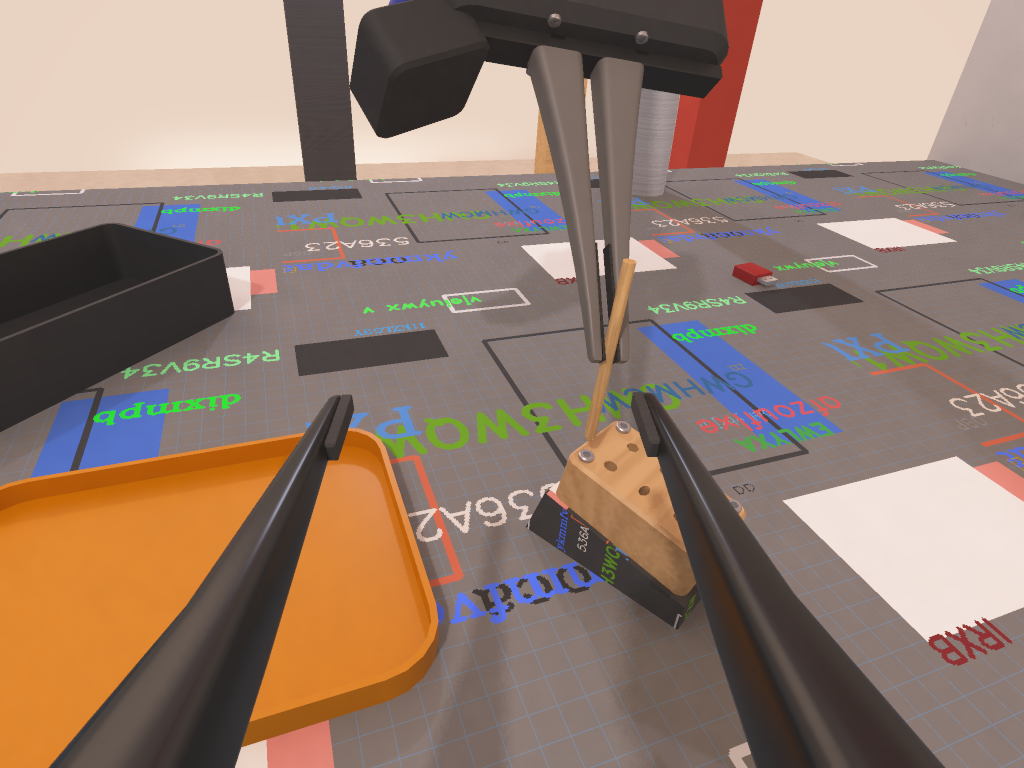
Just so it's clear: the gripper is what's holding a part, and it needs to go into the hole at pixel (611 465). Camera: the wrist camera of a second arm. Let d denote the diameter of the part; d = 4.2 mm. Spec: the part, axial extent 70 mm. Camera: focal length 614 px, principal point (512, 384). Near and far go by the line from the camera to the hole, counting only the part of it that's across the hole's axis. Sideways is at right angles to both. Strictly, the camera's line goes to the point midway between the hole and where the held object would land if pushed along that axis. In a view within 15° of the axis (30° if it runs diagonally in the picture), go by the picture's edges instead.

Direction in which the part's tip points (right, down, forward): [-0.12, 0.84, 0.53]
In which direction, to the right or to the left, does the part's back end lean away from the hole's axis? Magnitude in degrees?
Left, 7 degrees
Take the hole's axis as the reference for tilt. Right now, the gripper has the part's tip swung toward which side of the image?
Right
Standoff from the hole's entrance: 8.5 mm
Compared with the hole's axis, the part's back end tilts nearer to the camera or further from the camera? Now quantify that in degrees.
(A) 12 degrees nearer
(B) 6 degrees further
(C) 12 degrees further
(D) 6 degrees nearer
B
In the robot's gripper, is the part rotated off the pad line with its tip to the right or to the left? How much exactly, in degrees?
Right, 3 degrees
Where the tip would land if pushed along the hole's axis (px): (582, 455)
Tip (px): (588, 440)
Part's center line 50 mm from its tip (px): (616, 319)
